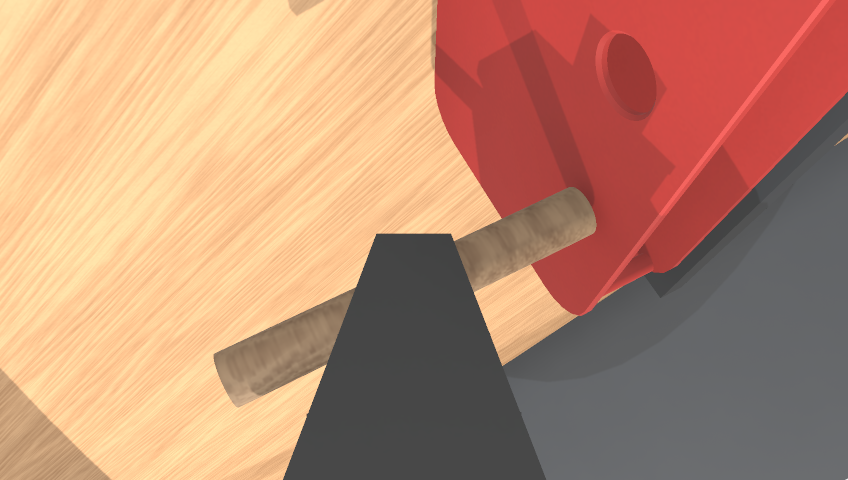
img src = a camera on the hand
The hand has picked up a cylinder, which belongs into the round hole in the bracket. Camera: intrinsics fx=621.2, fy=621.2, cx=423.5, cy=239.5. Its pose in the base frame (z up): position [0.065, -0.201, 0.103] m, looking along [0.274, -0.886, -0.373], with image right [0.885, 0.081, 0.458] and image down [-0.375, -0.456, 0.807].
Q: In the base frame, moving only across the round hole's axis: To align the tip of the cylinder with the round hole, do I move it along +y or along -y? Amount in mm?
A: +y, 32.5 mm

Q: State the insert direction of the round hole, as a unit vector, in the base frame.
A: [1.00, 0.08, 0.00]

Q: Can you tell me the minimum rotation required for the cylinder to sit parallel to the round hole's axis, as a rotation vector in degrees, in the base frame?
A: [0, 0, 0]

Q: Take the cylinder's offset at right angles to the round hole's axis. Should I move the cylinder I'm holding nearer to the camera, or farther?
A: I should move it nearer.

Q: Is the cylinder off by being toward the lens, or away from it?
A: Away from the lens, 28.2 mm.

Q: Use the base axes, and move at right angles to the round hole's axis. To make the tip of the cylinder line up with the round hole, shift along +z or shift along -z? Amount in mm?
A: -z, 4.7 mm

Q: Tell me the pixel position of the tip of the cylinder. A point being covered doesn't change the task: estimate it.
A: [580, 210]

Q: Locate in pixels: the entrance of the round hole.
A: [624, 76]

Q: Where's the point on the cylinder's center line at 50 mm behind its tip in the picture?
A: [339, 326]

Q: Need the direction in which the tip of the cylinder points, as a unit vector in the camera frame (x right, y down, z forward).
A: [0.89, -0.41, 0.20]

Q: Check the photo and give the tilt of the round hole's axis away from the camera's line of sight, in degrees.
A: 56.5°

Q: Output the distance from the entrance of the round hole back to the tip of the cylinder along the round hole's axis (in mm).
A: 1.5 mm

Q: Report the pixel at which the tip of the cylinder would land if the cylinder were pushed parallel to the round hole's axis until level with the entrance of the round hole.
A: [586, 207]

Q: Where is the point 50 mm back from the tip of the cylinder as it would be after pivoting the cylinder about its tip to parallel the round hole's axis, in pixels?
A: [339, 326]

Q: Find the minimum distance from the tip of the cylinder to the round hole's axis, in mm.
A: 33.0 mm
